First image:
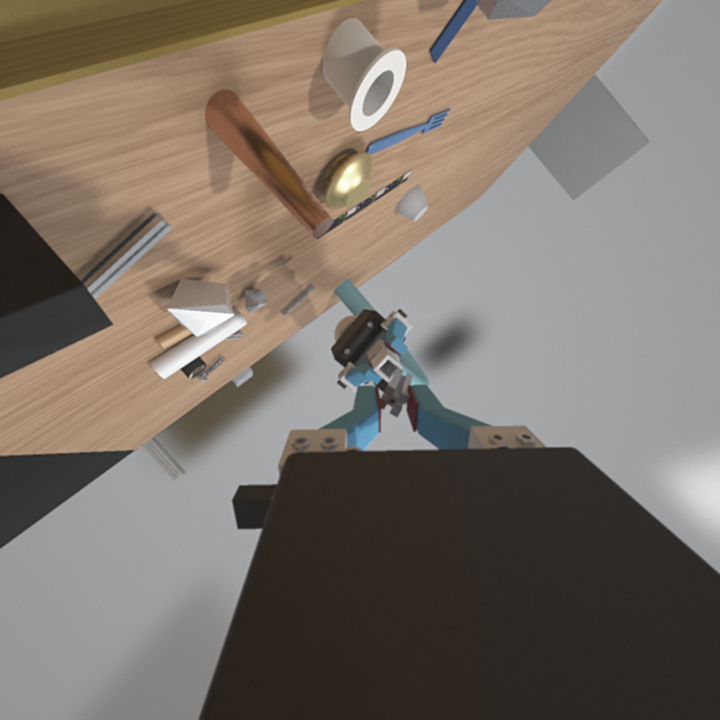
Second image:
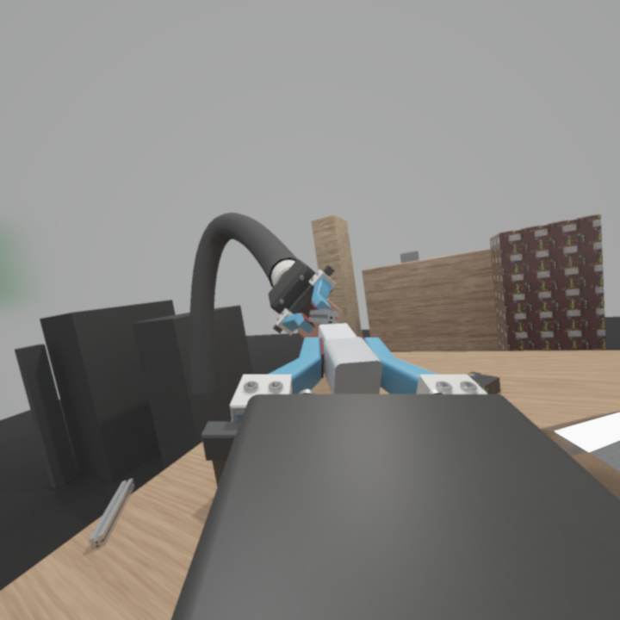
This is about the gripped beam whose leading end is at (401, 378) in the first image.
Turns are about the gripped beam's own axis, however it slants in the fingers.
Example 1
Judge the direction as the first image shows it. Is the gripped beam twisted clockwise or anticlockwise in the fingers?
clockwise
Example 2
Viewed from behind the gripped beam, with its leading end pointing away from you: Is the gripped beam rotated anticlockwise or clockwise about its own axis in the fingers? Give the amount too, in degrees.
clockwise, 29°
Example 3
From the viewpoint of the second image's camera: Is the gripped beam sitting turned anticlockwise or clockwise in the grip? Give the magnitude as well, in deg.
anticlockwise, 29°
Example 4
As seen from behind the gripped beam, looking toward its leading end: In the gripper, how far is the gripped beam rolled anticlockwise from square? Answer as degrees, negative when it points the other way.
-29
